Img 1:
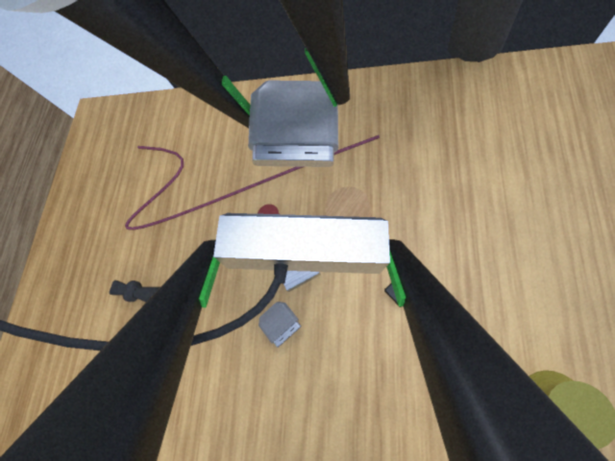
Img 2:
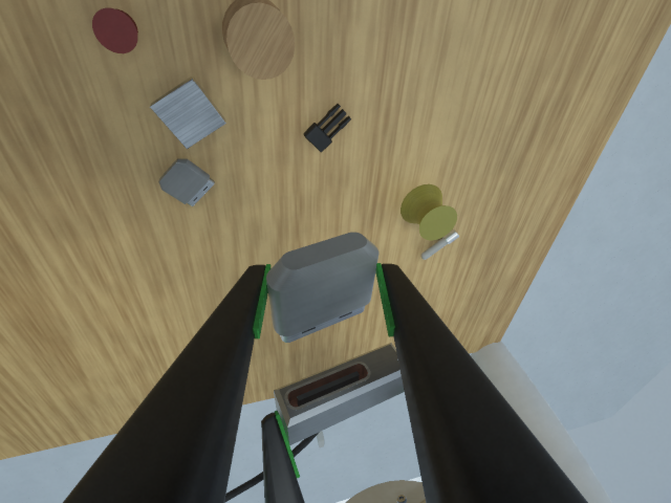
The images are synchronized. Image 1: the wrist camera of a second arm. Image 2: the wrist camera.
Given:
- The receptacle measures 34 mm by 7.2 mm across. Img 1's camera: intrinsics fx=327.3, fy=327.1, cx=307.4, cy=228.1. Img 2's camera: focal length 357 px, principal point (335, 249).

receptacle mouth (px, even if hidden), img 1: (284, 221)
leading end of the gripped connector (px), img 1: (293, 163)
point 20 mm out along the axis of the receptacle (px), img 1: (287, 172)
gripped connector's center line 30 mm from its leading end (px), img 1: (294, 99)
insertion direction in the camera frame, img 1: [-0.04, 0.94, -0.34]
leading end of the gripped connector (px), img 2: (323, 320)
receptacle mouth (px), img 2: (329, 384)
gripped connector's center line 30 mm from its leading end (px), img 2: (325, 263)
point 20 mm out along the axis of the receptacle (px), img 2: (329, 353)
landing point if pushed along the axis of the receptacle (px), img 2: (323, 367)
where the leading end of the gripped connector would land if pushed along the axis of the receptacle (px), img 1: (288, 229)
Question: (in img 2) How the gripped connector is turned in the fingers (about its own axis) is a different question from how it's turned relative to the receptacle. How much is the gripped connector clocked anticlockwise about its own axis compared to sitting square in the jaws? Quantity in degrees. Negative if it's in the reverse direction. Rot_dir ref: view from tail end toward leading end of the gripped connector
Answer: 26.0
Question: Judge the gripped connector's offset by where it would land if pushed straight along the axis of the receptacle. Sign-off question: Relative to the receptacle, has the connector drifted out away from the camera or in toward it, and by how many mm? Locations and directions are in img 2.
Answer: Out away from the camera, 7.9 mm
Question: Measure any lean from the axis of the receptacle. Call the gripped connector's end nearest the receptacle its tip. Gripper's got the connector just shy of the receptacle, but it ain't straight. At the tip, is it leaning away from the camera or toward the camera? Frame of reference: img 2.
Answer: Away
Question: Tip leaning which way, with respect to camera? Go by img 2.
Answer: Away from the camera.
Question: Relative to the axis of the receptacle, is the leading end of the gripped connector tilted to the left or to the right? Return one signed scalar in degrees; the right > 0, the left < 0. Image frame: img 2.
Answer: -1.2
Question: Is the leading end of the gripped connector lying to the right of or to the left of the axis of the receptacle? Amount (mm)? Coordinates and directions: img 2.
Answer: left, 2.4 mm
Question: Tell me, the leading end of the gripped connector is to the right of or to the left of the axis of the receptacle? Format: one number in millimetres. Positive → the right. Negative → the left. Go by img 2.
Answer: -2.4
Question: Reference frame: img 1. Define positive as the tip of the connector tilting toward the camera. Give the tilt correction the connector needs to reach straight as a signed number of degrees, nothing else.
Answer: 6.3
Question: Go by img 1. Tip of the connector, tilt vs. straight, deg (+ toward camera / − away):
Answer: -6.3°
